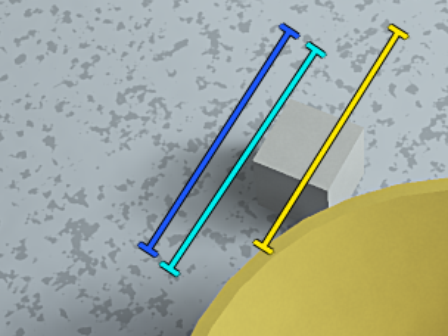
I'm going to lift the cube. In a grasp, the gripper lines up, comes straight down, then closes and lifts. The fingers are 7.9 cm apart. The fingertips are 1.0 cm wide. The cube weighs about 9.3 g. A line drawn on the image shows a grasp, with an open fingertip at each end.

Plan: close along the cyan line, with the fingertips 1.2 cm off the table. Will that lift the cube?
No.
